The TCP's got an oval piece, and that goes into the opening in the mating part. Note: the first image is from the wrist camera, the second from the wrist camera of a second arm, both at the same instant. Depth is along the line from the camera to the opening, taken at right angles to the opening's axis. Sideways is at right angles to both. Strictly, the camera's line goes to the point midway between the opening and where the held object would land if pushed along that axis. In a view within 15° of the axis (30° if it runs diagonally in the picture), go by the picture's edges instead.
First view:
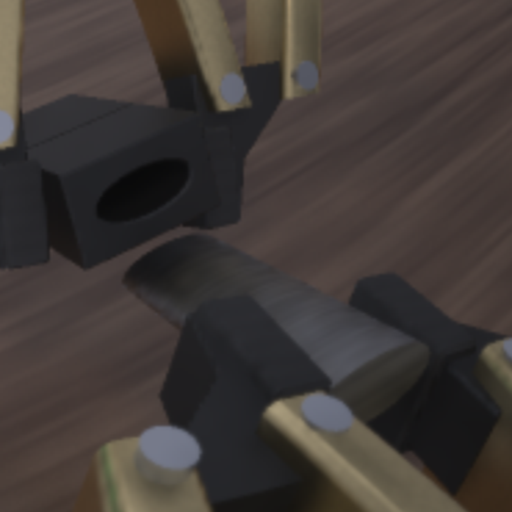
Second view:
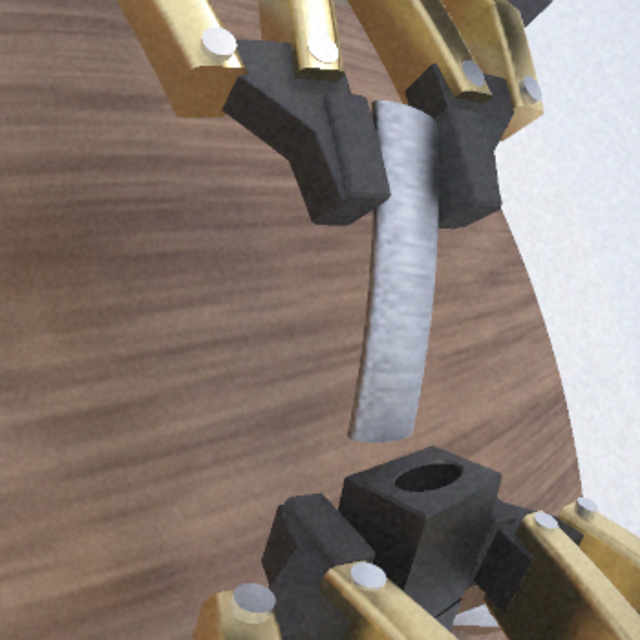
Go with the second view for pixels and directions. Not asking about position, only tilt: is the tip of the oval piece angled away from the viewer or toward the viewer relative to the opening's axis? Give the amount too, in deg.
3.0 deg toward
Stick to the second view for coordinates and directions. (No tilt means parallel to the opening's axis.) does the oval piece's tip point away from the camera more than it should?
no
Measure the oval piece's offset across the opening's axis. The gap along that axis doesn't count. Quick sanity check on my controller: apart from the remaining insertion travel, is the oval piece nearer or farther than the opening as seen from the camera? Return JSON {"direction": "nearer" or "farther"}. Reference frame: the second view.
{"direction": "farther"}
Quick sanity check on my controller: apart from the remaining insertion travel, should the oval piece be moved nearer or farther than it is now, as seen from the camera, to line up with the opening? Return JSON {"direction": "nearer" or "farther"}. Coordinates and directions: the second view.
{"direction": "nearer"}
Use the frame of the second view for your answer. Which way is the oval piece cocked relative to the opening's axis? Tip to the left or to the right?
Left
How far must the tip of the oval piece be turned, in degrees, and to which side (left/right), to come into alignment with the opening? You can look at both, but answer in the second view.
2.0 degrees, right
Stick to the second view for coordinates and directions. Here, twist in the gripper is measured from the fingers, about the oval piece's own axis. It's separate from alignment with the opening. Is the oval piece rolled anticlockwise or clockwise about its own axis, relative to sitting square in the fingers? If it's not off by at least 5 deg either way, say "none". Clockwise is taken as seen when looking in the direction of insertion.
Anticlockwise
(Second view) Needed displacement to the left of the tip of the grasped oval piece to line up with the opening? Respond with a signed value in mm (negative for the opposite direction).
-9
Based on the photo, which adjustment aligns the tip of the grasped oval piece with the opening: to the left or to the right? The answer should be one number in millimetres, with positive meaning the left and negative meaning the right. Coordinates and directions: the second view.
-9
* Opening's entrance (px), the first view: [145, 191]
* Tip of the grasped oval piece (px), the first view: [170, 263]
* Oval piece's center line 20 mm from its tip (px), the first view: [240, 306]
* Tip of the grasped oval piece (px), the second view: [381, 433]
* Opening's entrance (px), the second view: [430, 474]
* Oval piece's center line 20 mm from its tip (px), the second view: [402, 297]
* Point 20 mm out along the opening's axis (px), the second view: [453, 328]
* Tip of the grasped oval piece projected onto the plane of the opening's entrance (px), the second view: [378, 451]
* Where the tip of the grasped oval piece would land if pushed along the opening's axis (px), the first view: [161, 258]
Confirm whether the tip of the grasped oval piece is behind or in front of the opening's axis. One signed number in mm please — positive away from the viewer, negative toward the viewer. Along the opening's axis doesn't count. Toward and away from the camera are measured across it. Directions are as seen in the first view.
7
